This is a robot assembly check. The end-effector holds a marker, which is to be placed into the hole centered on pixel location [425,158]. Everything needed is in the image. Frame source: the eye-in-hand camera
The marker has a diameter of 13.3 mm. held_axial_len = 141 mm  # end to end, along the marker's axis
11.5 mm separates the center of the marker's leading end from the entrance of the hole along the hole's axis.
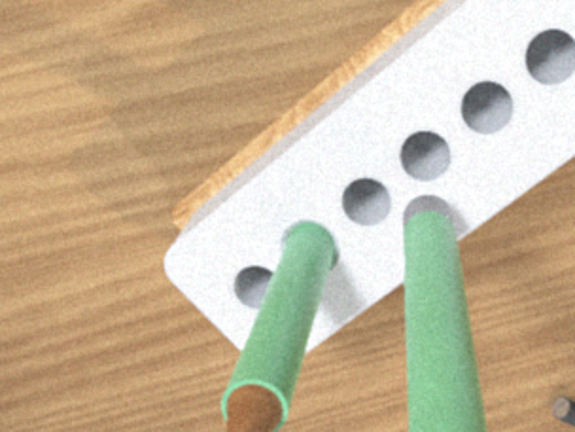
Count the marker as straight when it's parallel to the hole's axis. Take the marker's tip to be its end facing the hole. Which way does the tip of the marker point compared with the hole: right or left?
Left
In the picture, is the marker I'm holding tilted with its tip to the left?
Yes
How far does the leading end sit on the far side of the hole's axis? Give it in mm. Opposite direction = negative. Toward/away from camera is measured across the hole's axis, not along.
12.1
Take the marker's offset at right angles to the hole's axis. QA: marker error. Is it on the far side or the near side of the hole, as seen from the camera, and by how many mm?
Far side, 12.1 mm
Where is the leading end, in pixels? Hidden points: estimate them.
(427, 217)
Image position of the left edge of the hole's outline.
(399, 155)
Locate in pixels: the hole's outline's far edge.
(423, 183)
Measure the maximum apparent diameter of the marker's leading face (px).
43 px
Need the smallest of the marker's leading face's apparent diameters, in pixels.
41 px
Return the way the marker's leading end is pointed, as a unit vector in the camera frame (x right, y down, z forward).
[-0.05, -0.52, 0.85]
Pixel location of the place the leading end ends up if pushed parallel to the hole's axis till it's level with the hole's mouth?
(428, 202)
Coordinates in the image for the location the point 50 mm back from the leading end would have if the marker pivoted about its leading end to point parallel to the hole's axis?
(422, 295)
